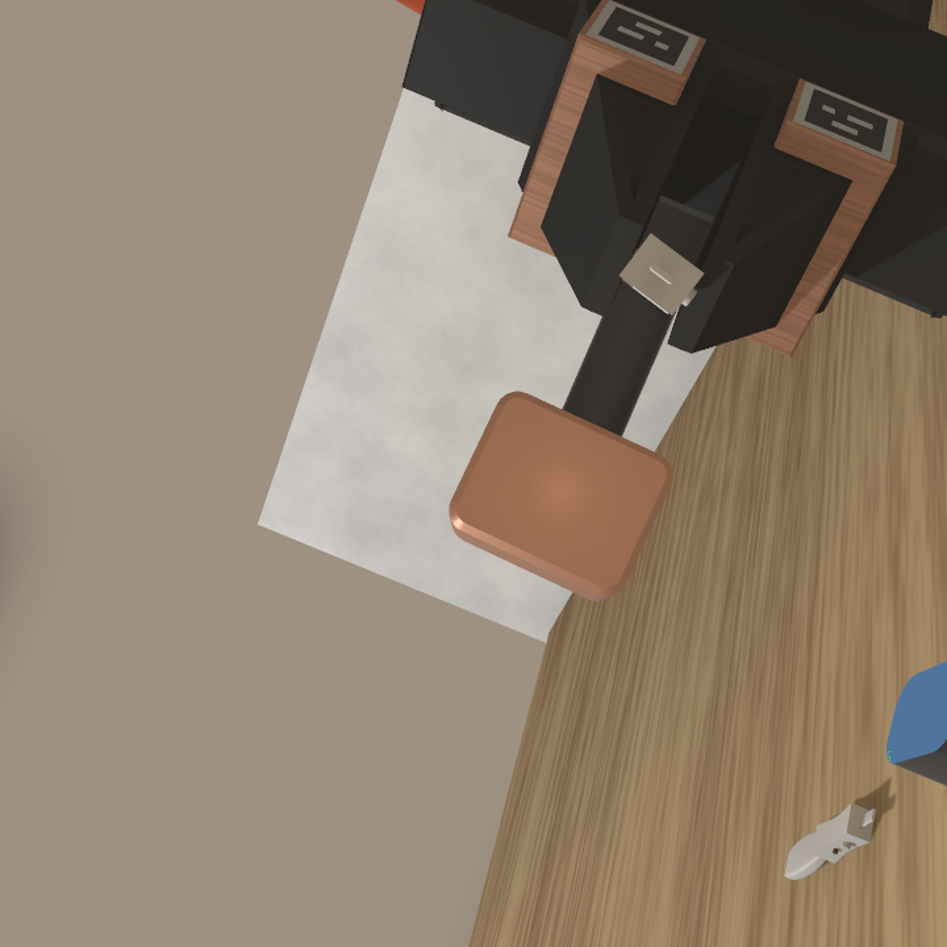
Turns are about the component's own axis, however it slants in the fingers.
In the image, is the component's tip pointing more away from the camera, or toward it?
toward

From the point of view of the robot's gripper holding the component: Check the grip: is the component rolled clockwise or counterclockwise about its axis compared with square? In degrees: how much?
14 degrees counterclockwise

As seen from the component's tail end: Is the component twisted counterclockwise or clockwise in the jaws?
counterclockwise

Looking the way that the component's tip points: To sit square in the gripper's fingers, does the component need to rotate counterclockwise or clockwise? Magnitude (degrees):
14 degrees clockwise
